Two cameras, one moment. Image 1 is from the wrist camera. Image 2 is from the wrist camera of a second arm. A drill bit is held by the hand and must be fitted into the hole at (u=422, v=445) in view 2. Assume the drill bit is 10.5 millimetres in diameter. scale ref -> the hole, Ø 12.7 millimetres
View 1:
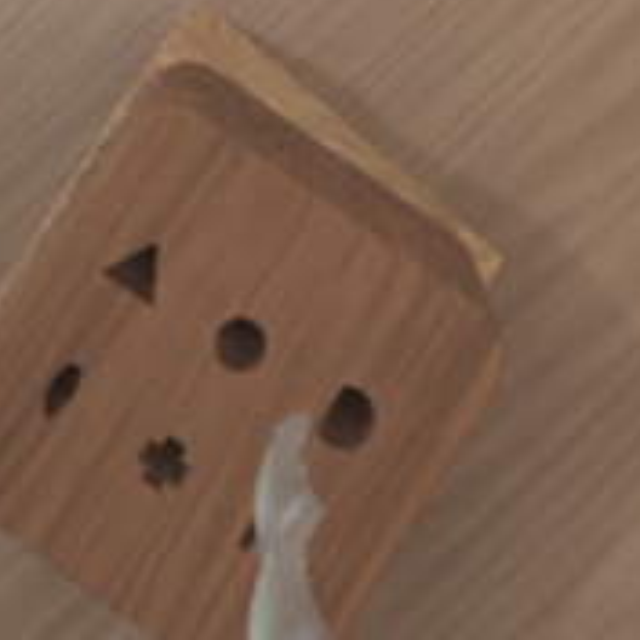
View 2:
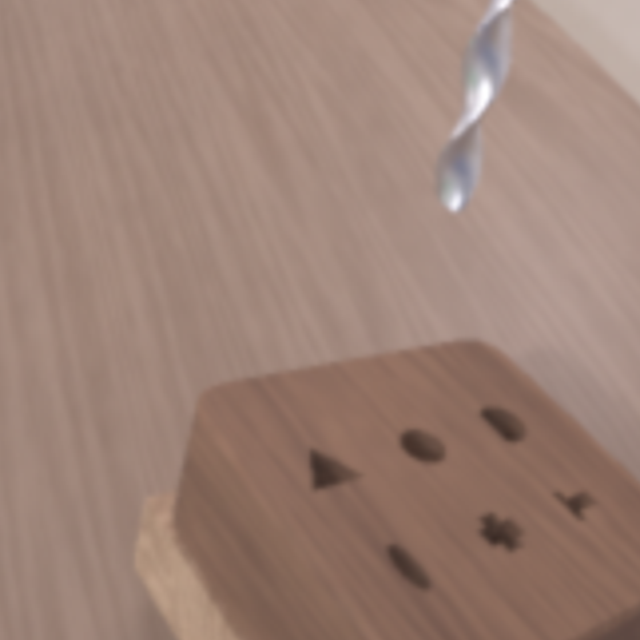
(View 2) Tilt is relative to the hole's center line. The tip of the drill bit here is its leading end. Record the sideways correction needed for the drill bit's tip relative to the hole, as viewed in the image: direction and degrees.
Left, 6°

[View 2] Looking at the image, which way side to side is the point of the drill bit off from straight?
Right

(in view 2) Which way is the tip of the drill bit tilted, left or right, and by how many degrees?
Right, 6 degrees

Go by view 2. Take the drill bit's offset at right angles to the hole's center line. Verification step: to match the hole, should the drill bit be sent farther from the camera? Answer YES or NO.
NO

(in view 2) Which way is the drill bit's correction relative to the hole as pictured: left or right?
Right

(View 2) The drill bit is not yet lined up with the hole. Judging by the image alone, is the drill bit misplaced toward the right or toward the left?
Toward the left
